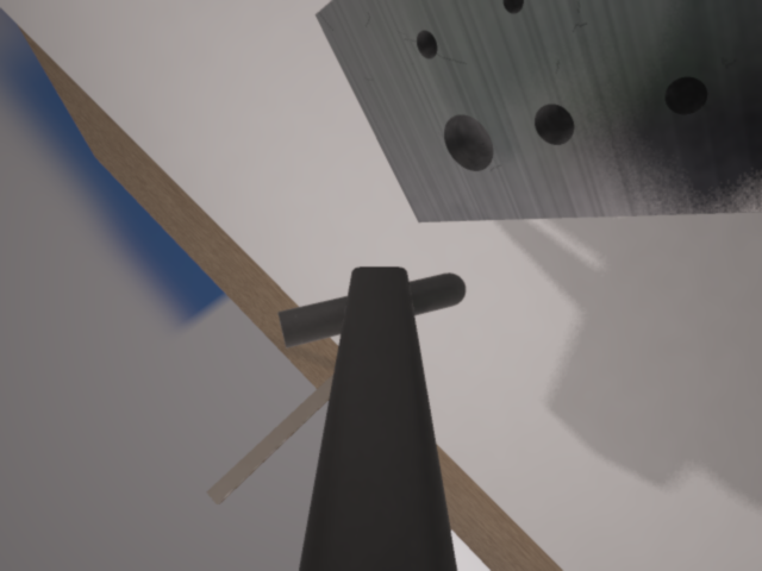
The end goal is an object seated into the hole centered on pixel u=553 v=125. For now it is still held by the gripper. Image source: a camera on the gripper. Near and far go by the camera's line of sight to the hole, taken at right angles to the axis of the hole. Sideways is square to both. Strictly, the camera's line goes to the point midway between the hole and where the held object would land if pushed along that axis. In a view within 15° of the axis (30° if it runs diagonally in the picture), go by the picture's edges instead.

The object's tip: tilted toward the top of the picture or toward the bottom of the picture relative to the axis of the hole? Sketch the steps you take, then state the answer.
Tip at [464, 286]
30 mm back along its center line: [328, 318]
If it were straight, that would be at [366, 381]
The difference has a component of 72.0 px toward the top of the picture
At about 5.14 px/mm, that's 72.0 / 5.14 = 14.0 mm
Its tail end leans asin(14.0 / 30) = 28° that way, so its tip points toward the bottom of the picture
So: down
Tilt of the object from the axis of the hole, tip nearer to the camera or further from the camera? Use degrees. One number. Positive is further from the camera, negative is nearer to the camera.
-6
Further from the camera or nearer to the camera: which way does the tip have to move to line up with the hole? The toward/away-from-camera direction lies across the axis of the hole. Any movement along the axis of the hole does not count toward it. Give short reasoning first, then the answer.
Tip at [464, 286], hole at [553, 125]
Gap along the axis ≈ 22.3 mm
Pushed straight in, it lands at [522, 229]
Its miss has a component of 94.0 px further from the camera
Scale that way ≈ 3.64 px/mm
Offset = 94.0 / 3.64 = 25.8 mm
So: nearer
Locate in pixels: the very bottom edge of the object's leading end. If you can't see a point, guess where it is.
[466, 293]
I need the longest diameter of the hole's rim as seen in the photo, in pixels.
43
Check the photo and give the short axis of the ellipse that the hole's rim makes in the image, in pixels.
37
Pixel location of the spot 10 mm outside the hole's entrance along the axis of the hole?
[523, 150]
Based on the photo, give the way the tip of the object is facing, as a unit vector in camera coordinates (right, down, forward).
[0.95, -0.22, 0.24]
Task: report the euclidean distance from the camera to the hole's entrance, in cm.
9.7 cm
